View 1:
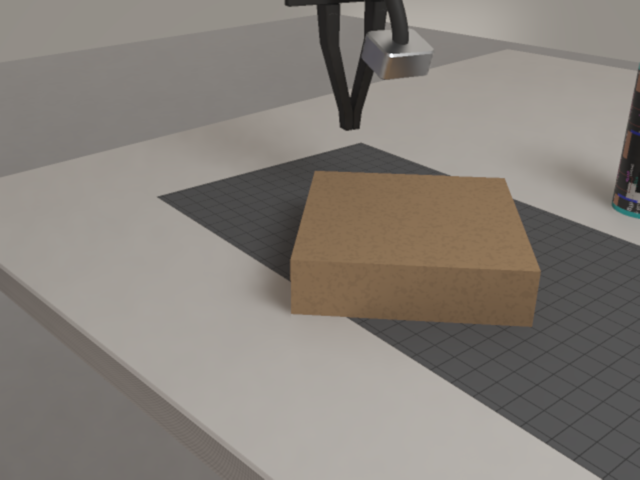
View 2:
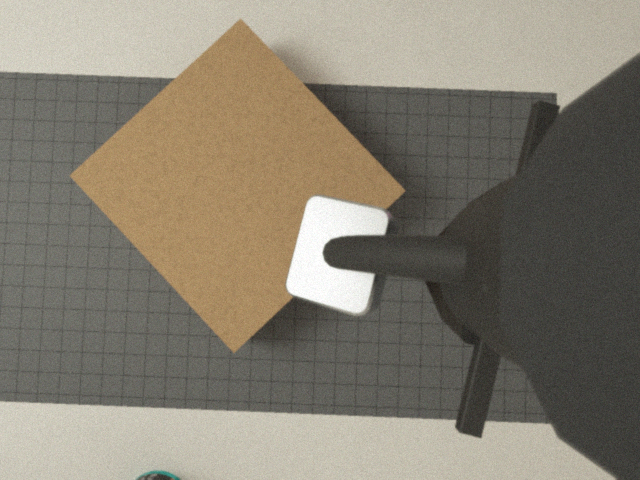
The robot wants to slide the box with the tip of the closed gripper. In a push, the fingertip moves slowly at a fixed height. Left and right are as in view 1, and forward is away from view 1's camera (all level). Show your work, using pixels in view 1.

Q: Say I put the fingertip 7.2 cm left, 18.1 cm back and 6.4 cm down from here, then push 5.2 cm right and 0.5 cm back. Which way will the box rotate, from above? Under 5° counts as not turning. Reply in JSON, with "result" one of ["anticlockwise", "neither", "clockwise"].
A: Center of mass: (409, 238)
Path: (259, 285) to (329, 289)
Looking along the push, its line passes 5.9 cm right of the center of mass.
Pushing on the right turns it counterclockwise.
Answer: {"result": "anticlockwise"}
